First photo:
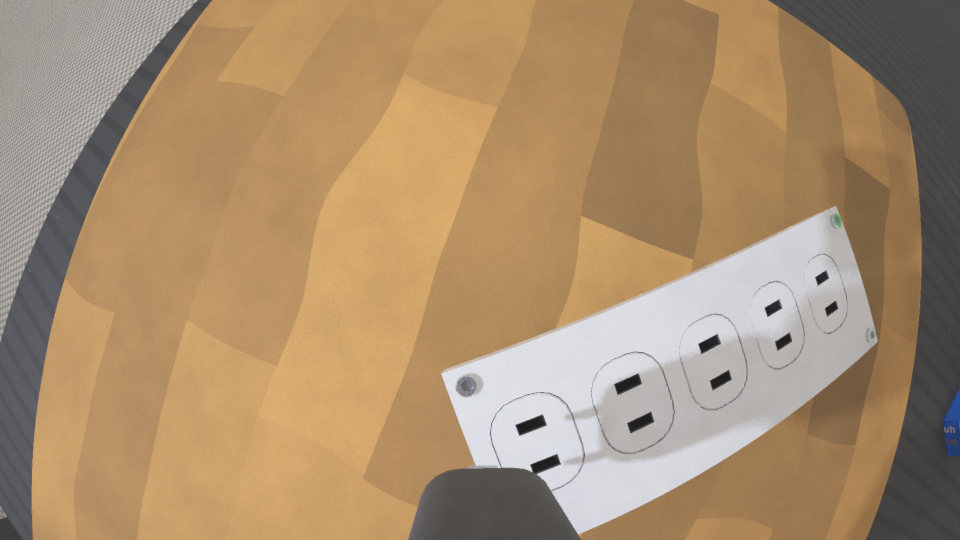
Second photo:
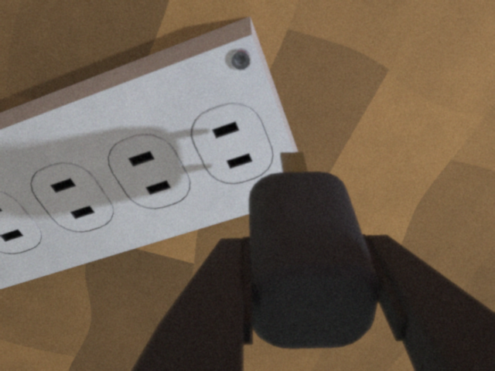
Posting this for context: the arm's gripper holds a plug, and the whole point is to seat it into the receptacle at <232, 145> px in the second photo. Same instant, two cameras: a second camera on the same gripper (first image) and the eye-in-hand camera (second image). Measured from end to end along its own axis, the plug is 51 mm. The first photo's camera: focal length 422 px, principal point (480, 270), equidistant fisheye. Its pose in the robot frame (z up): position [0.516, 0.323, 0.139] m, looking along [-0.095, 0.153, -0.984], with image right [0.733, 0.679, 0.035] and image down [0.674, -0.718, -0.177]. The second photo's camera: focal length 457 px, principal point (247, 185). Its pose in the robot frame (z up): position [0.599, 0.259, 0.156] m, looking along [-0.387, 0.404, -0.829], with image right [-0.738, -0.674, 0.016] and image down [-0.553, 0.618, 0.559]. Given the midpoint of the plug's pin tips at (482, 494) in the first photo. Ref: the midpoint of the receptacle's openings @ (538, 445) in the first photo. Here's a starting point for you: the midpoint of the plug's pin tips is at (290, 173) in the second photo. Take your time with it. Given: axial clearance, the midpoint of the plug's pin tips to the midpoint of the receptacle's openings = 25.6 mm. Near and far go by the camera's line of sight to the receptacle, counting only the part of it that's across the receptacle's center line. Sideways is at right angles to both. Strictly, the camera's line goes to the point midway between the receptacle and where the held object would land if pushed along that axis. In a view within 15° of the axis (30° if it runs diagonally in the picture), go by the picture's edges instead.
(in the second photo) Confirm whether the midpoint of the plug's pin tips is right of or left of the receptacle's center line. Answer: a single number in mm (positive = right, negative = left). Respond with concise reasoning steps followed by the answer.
Tip at (290, 173), receptacle at (232, 145)
Gap along the axis ≈ 25.6 mm
Pushed straight in, it lands at (283, 131)
Its miss has a component of 51.5 px right
Scale that way ≈ 3.01 px/mm
Offset = 51.5 / 3.01 = 17.1 mm
Answer: 17.1
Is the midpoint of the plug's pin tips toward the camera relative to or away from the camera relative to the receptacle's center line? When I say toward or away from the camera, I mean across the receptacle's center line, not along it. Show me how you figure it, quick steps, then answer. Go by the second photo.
The second photo: tip at (290, 173), receptacle at (232, 145)
The first photo: tip at (482, 494), receptacle at (538, 445)
Let g be the gap along the axis, d the offset away from the second photo's camera, and s the offset to the right in the second photo
s ≈ 17.1 mm
In the second photo it looks 7.3 mm out along the axis: 0.49 g + 0.87 d - 0.1 s = 7.3
In the first photo it looks 2.1 mm out along the axis: 0.29 g - 0.82 d - 0.5 s = 2.1
Solving: g = 25.5 mm, d = -4.0 mm
Answer: toward
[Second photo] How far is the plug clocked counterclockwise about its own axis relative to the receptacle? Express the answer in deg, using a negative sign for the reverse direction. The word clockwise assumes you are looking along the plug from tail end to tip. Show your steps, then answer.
Across its tip, its midline runs from (279, 173) to (301, 173)
Matched to the receptacle, that would run from (280, 176) to (301, 169)
So it's rolled about 19° clockwise
Answer: -19
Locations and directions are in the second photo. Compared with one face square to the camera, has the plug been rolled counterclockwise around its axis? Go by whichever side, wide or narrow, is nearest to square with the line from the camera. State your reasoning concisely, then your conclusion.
Across its tip, its midline runs from (279, 173) to (301, 173)
Square to the camera, that would run from (279, 175) to (301, 171)
So it's rolled about 10° clockwise
Answer: no
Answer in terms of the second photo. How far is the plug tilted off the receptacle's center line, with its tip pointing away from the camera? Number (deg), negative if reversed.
0
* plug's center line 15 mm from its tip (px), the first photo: (486, 520)
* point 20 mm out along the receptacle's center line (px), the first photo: (552, 463)
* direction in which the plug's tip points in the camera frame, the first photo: [-0.04, 0.18, 0.98]
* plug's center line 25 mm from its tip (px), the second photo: (300, 229)
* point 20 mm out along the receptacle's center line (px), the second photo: (231, 178)
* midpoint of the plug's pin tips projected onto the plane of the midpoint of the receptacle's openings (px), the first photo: (479, 463)
